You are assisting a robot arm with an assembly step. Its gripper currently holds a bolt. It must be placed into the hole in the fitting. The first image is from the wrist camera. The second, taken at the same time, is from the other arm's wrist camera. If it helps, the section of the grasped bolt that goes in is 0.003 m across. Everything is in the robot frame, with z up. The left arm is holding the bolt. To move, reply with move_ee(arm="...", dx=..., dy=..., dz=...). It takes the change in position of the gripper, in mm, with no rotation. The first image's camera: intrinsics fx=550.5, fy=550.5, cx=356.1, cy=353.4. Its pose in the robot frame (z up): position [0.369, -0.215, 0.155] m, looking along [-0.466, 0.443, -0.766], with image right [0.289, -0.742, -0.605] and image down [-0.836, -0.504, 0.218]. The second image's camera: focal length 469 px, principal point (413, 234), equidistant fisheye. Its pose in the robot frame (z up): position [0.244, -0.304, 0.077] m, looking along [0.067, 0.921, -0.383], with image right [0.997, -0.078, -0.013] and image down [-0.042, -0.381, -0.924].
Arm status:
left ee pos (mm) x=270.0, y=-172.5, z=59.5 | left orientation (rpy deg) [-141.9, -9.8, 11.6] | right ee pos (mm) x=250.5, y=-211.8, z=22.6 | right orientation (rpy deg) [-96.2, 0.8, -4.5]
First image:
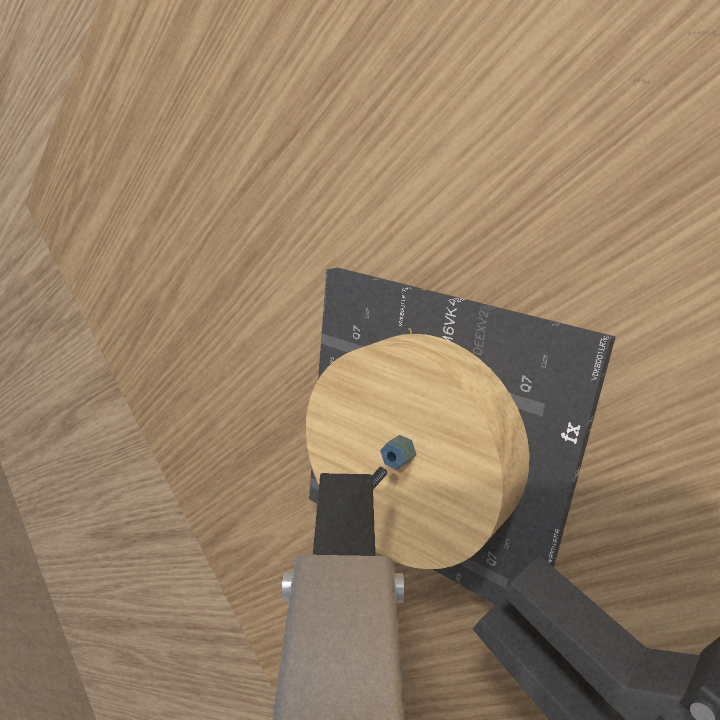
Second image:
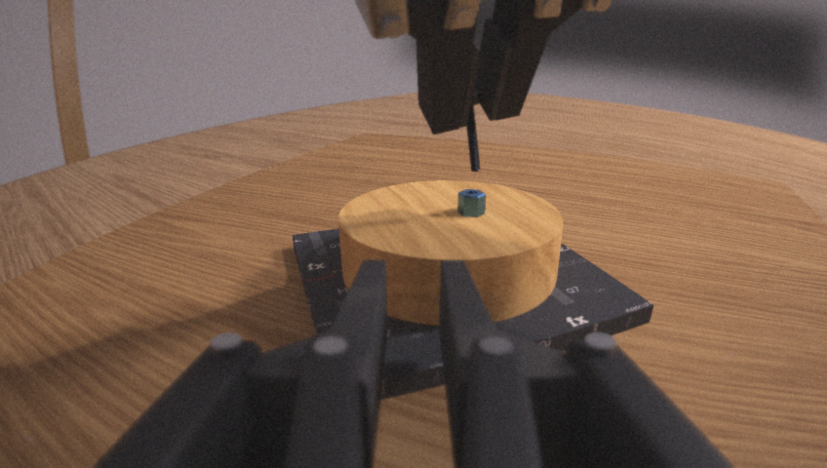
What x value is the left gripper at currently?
270.0 mm
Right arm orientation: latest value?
[-96.2, 0.8, -4.5]
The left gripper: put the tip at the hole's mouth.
move_ee(arm="left", dx=-0.5, dy=2.4, dz=-7.8)
